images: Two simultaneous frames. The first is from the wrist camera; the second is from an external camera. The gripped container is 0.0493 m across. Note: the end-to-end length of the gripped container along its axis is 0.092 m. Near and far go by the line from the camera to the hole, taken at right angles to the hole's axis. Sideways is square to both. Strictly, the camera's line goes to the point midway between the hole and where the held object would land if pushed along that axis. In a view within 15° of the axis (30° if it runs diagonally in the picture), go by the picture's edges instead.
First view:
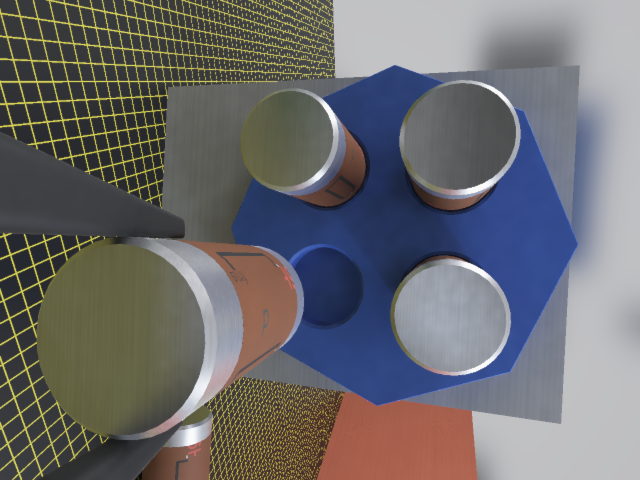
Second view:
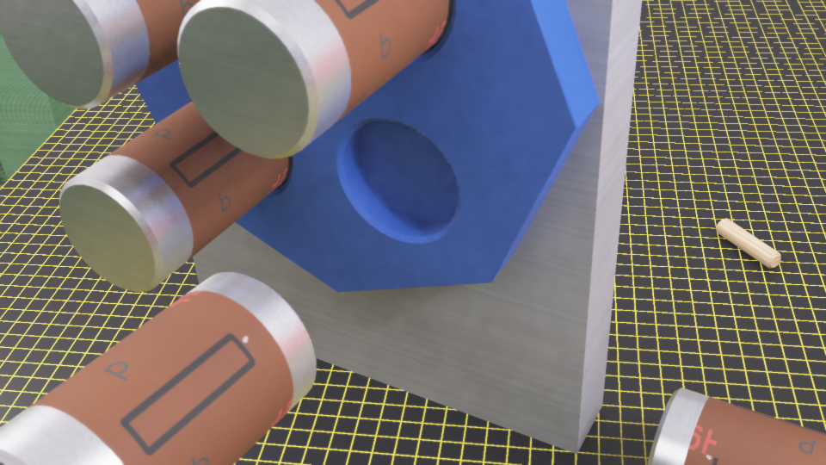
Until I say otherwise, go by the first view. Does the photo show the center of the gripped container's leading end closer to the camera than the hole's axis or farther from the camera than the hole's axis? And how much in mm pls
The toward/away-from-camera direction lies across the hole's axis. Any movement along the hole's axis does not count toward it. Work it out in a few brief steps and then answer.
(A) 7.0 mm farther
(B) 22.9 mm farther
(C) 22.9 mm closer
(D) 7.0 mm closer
The first view: leading end at (252, 300), hole at (321, 286)
The second view: leading end at (258, 335), hole at (396, 182)
Let g be the gap along the axis, d the offset away from the first view's camera, and s the offset downward in the first view
s ≈ -4.5 mm
In the first view it looks 31.6 mm out along the axis: 0.28 g + 0.96 d + 0.03 s = 31.6
In the second view it looks 66.9 mm out along the axis: 0.69 g + 0.34 d - 0.64 s = 66.9
Solving: g = 89.3 mm, d = 7.0 mm
=> A

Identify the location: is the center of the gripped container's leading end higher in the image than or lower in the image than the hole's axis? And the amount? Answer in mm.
4.5 mm higher

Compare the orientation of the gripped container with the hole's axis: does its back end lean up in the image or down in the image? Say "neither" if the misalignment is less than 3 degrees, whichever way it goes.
neither
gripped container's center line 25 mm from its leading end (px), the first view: (229, 306)
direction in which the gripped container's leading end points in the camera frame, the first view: [0.19, 0.04, 0.98]
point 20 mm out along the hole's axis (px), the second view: (369, 208)
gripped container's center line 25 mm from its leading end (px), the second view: (206, 378)
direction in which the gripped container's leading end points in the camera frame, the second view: [0.51, -0.45, 0.73]
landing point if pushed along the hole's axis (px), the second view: (394, 200)
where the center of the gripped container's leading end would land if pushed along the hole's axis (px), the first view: (308, 283)
